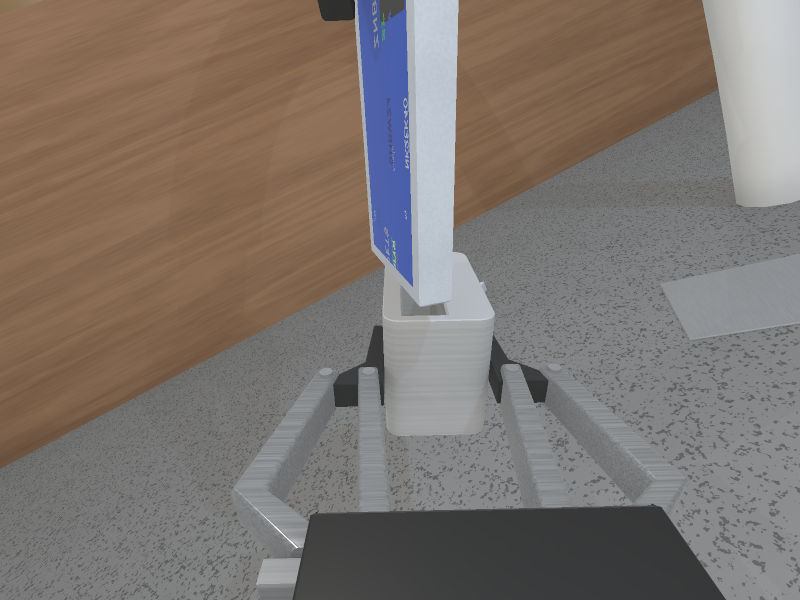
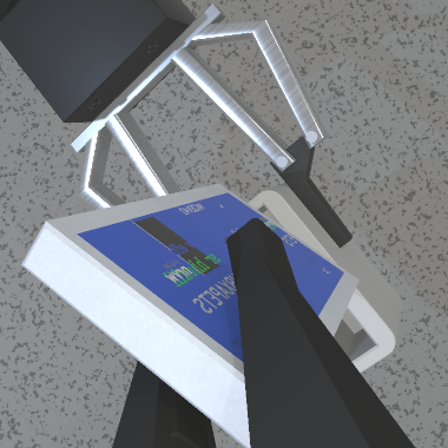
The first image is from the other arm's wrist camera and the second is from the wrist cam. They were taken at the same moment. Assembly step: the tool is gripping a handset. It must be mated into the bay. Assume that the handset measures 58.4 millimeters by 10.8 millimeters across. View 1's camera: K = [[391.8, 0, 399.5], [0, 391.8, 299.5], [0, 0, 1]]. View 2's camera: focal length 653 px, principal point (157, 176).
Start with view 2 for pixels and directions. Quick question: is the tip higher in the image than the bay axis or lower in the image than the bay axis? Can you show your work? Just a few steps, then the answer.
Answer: Tip at (278, 241), bay at (301, 286)
Gap along the axis ≈ 10.2 mm
Pushed straight in, it lands at (284, 237)
Its miss has a component of 47.3 px up in the image
Scale that way ≈ 2.7 px/mm
Offset = 47.3 / 2.7 = 17.5 mm
Answer: higher
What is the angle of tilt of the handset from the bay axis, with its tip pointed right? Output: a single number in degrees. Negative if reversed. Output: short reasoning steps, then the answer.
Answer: Tip at (278, 241)
50 mm back along its center line: (242, 267)
If it were straight, that would be at (240, 271)
The difference has a component of 2.3 px right
At about 3.46 px/mm, that's 2.3 / 3.46 = 0.7 mm
Its back end leans asin(0.7 / 50) = 1° that way, so its tip points left
Answer: -1
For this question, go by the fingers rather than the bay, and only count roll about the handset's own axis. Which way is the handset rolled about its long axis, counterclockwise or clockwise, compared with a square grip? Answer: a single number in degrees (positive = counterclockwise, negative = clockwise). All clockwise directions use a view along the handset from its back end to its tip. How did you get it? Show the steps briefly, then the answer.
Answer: Across its tip, its midline runs from (213, 196) to (348, 290)
Square in the fingers, that would run from (228, 179) to (331, 307)
So it's rolled about 17° counterclockwise
Answer: 17
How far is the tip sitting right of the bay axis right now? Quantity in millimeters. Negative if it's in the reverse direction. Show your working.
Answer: Tip at (278, 241), bay at (301, 286)
Gap along the axis ≈ 10.2 mm
Pushed straight in, it lands at (284, 237)
Its miss has a component of 17.6 px left
Scale that way ≈ 2.75 px/mm
Offset = 17.6 / 2.75 = 6.4 mm
Answer: -6.4
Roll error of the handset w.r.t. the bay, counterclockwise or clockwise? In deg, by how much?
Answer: counterclockwise, 17°
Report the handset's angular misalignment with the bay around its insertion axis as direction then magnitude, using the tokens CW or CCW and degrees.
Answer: CCW 17
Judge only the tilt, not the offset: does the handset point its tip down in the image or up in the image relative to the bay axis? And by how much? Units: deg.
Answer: down, 1°
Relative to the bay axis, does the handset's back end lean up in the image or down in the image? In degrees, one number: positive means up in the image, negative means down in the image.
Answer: 1
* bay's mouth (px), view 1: (419, 280)
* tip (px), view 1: (405, 273)
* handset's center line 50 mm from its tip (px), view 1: (400, 128)
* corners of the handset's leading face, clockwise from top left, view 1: (374, 252), (393, 249), (447, 302), (421, 307)
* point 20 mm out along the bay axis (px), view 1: (420, 234)
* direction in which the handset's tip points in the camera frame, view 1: [0.04, 0.90, 0.44]
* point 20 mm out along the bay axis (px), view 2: (290, 299)
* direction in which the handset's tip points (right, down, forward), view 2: [0.38, -0.05, 0.93]
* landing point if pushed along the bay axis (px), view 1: (405, 297)
